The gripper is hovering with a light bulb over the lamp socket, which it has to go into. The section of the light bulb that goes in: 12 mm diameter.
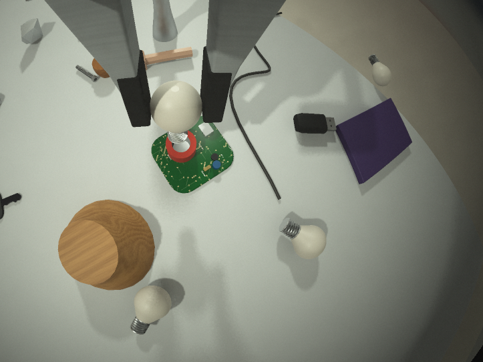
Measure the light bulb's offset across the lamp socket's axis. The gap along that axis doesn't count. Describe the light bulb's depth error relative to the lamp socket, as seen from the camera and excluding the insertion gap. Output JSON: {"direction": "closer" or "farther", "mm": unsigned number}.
{"direction": "closer", "mm": 4}
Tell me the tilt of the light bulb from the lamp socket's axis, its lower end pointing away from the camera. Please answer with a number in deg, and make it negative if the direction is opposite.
-11
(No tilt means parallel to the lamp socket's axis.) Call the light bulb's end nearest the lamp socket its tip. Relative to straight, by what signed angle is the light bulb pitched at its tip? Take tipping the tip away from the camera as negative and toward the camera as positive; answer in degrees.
+11°
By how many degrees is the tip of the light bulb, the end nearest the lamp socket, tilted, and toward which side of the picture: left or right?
2° to the left
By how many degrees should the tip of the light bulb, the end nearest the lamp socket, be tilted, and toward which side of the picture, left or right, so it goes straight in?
2° to the right
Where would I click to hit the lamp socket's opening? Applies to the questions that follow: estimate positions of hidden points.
(181, 143)
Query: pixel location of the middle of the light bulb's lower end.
(177, 135)
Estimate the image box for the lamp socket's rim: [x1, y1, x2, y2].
[171, 134, 190, 152]
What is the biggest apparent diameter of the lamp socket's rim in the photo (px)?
19
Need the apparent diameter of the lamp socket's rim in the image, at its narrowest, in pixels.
18
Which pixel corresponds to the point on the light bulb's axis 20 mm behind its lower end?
(176, 115)
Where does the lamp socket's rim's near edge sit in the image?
(181, 152)
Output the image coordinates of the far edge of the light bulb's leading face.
(176, 127)
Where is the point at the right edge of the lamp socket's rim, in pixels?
(190, 142)
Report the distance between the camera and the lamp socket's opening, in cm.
16.1 cm
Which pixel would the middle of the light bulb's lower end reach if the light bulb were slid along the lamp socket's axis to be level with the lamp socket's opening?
(179, 149)
